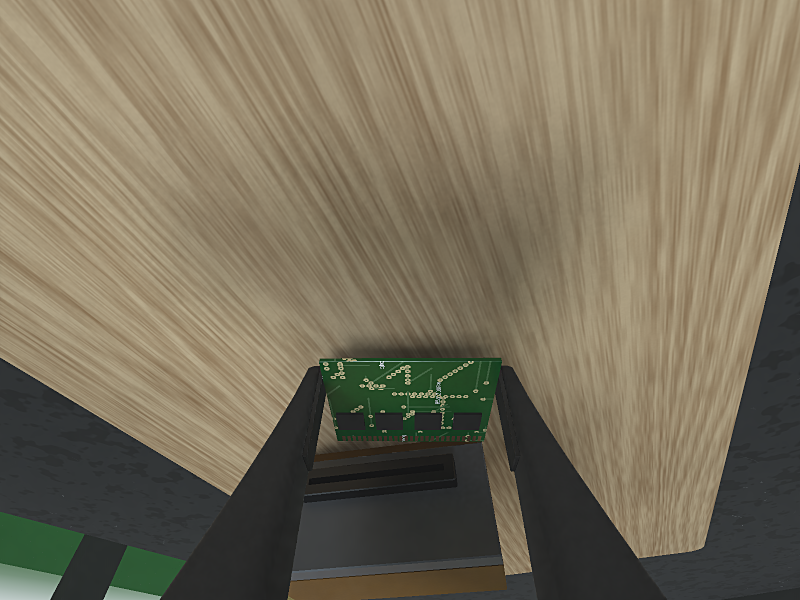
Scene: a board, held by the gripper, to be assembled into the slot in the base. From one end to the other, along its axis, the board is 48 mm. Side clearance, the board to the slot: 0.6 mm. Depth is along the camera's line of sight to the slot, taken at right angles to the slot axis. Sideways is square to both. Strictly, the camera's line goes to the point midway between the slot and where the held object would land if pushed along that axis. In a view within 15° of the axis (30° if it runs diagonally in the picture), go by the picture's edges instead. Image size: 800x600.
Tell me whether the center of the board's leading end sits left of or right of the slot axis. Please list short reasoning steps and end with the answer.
Leading end at x=410, y=439, slot at x=374, y=474
Gap along the axis ≈ 17.2 mm
Pushed straight in, it lands at x=418, y=460
Its miss has a component of 45.6 px right
Scale that way ≈ 2.44 px/mm
Offset = 45.6 / 2.44 = 18.7 mm
Answer: right
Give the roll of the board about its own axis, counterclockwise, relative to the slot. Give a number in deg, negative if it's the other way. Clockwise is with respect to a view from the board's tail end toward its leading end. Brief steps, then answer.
Across its leading end, its midline runs from x=340, y=439 to x=481, y=439
Matched to the slot, that would run from x=339, y=441 to x=481, y=438
So it's rolled about 1° clockwise
Answer: -1
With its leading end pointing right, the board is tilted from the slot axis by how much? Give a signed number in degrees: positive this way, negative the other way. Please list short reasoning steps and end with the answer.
Leading end at x=410, y=439
30 mm back along its center line: x=410, y=393
If it were straight, that would be at x=393, y=395
The difference has a component of 15.3 px right
At about 2.94 px/mm, that's 15.3 / 2.94 = 5.2 mm
Its tail end leans asin(5.2 / 30) = 10° that way, so its leading end points left
Answer: -10
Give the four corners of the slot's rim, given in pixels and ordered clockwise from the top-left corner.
x=309, y=478, x=443, y=463, x=444, y=470, x=308, y=485
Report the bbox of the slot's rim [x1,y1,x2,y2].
[308, 463, 444, 485]
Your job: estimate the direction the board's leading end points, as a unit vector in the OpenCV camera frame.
[0.02, 0.75, 0.66]
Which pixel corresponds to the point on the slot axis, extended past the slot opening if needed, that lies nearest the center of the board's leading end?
x=363, y=454
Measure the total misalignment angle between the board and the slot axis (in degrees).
11°
